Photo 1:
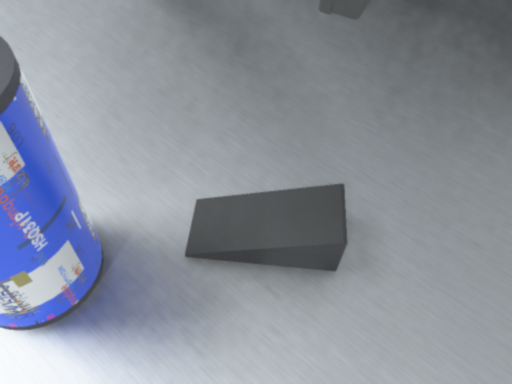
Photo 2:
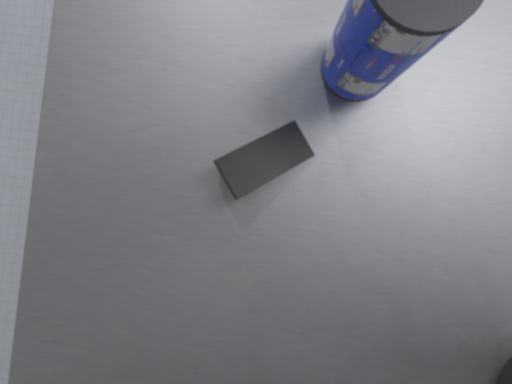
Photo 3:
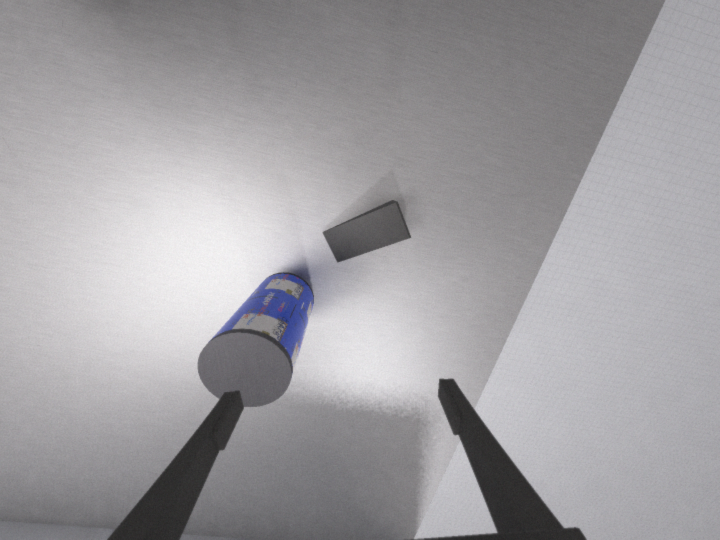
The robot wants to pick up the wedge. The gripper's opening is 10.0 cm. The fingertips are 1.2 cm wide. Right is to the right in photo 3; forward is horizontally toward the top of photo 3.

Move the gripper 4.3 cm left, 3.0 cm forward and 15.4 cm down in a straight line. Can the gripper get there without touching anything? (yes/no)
no
